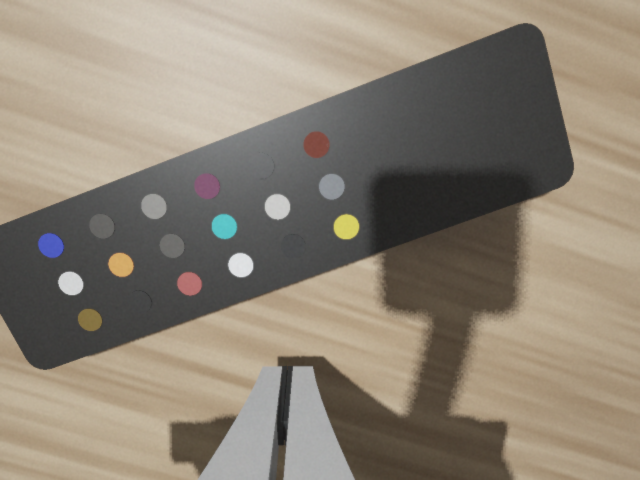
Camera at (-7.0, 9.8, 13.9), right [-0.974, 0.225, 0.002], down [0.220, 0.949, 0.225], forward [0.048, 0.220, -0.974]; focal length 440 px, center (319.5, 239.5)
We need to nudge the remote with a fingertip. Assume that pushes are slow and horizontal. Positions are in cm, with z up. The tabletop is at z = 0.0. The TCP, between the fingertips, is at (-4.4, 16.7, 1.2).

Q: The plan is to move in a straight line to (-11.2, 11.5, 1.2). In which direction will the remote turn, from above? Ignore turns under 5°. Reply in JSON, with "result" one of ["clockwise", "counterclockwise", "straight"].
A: {"result": "counterclockwise"}
